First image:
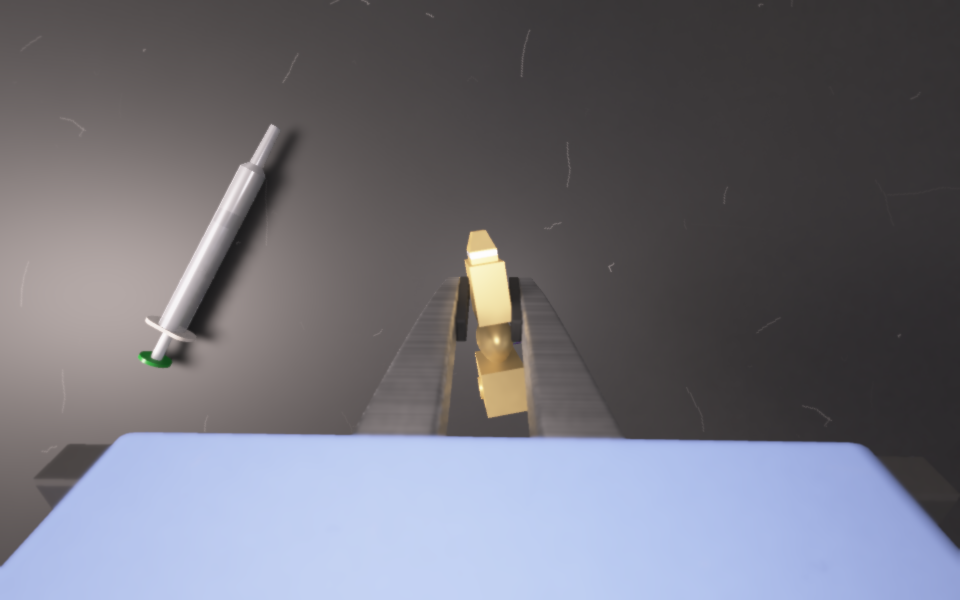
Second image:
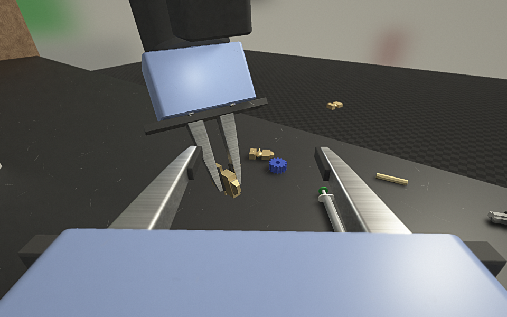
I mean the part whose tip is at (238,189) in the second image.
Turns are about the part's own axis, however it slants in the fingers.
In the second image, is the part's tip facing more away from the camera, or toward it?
toward
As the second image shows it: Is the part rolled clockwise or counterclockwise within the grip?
counterclockwise
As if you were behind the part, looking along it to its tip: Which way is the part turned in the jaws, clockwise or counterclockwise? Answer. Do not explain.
clockwise
